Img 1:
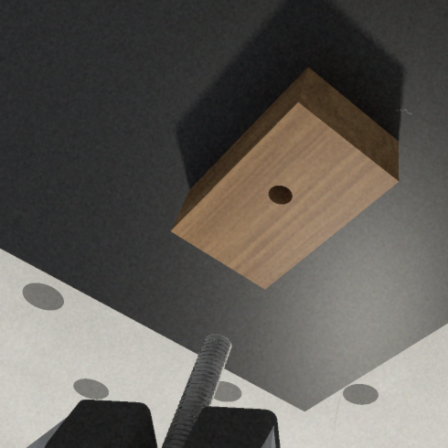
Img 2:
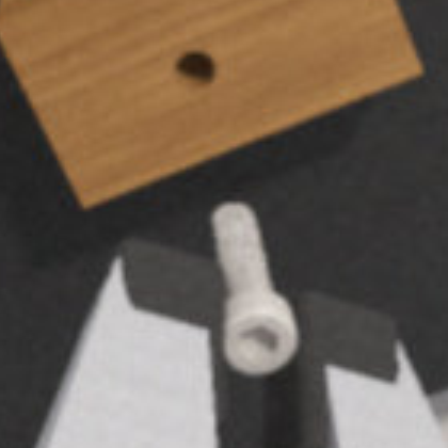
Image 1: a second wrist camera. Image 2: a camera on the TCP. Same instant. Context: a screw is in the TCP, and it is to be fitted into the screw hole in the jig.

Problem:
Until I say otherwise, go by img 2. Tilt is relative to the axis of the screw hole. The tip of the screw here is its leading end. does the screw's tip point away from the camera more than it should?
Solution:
no
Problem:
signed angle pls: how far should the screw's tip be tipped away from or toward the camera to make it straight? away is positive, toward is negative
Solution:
+3°
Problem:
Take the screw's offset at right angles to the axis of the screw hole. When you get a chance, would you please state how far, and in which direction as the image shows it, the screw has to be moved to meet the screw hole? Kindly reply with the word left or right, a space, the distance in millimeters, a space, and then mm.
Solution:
left 2.0 mm
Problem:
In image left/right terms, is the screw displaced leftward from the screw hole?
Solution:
No
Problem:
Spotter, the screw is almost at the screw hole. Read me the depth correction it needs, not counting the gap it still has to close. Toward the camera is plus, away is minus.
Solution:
+2.6 mm
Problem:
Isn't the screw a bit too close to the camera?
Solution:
No
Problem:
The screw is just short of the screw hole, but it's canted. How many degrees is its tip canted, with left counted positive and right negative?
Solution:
+2°
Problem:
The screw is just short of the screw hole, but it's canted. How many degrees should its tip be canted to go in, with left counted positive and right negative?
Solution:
-2°
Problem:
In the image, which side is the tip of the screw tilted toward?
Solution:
Left
